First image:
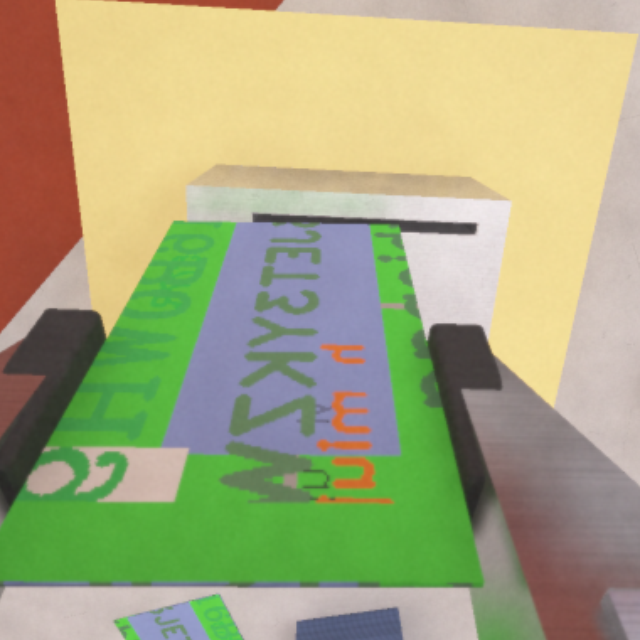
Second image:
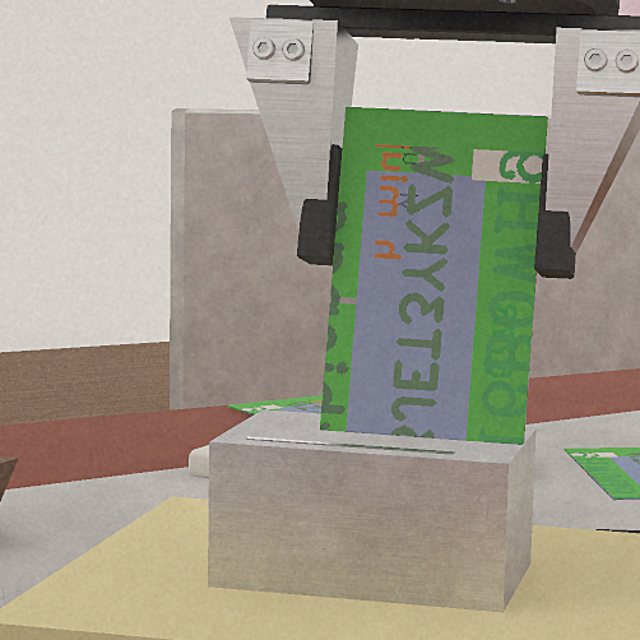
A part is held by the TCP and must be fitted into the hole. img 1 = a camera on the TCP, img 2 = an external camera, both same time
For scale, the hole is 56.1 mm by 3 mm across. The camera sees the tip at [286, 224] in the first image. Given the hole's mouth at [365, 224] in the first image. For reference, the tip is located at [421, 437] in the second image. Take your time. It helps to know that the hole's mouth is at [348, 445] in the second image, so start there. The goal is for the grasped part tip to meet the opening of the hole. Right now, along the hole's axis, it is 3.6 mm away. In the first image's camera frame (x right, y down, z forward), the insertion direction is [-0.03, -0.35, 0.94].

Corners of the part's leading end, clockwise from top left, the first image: [179, 220], [392, 224], [392, 227], [179, 223]
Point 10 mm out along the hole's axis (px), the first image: [368, 235]
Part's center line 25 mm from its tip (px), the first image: [278, 279]
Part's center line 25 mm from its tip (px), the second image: [428, 341]
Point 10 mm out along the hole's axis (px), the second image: [349, 408]
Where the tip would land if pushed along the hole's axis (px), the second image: [420, 450]
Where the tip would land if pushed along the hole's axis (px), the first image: [287, 220]
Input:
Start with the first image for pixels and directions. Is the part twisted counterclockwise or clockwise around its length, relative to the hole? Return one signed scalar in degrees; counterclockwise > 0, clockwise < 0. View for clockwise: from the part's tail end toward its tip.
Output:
2
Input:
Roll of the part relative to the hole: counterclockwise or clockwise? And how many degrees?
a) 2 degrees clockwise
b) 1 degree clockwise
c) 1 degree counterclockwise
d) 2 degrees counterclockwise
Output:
d
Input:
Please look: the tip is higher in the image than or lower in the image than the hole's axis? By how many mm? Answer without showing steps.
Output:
1.1 mm higher
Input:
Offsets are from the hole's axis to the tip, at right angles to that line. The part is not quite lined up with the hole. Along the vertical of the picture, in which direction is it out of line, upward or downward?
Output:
Upward
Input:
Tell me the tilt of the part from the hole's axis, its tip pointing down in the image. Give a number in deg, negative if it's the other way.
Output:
-13
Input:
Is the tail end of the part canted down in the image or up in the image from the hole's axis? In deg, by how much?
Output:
13 degrees down
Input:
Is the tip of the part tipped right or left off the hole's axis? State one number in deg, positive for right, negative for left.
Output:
1
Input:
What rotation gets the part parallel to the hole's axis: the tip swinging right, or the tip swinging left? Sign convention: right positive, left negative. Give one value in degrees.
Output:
-1
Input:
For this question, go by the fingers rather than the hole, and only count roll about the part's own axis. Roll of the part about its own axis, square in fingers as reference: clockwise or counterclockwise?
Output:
Counterclockwise
